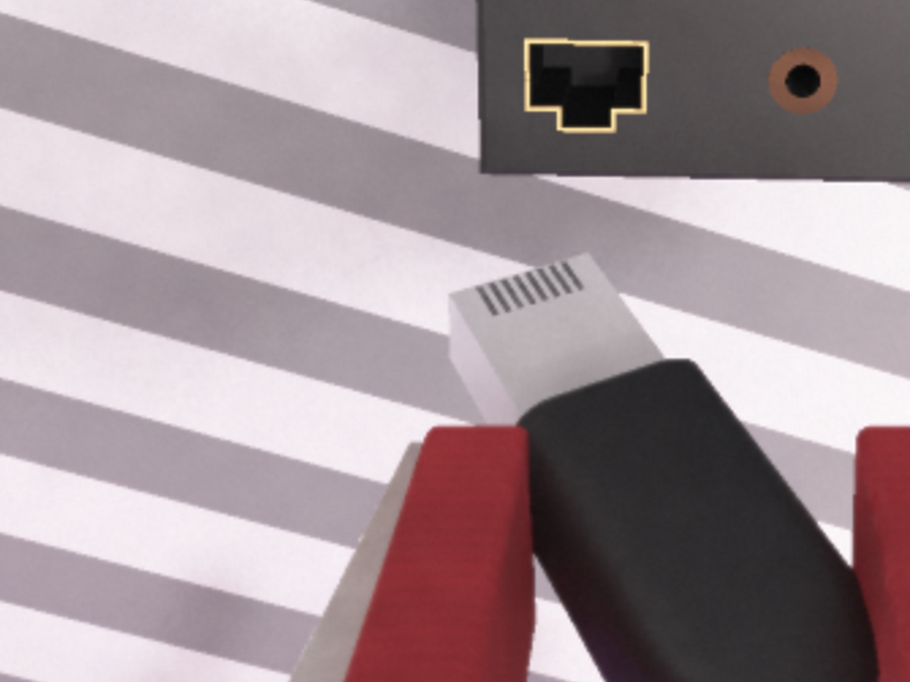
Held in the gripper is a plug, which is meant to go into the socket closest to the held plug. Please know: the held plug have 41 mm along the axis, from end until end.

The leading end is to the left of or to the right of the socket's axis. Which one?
Left
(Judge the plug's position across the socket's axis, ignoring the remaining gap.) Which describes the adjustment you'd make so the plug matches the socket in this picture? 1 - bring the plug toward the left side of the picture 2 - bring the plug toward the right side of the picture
2
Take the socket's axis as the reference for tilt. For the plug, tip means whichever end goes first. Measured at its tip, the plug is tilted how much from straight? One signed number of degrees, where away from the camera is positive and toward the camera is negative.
-9°
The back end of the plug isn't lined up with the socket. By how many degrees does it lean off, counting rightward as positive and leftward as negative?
+32°
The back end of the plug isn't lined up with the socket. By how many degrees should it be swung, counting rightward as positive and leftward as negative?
-32°
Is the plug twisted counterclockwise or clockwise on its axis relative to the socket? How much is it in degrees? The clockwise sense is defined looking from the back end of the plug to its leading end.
1° counterclockwise
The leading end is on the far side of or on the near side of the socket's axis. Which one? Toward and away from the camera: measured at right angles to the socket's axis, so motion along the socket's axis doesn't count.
Far side
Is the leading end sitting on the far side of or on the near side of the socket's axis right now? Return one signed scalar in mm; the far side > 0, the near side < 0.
5.4
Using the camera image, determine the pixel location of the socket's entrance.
(586, 76)
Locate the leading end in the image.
(518, 303)
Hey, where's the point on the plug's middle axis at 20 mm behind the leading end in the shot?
(635, 483)
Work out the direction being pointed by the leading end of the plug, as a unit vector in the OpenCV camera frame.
[-0.48, -0.50, 0.72]
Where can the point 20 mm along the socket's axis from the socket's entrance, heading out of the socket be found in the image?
(570, 139)
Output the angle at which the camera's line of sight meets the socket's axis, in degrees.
18
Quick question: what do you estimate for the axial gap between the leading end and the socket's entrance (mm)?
43.9
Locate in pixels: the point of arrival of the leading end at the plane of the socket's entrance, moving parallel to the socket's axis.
(565, 120)
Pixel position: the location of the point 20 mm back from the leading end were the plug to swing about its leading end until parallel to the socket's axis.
(482, 440)
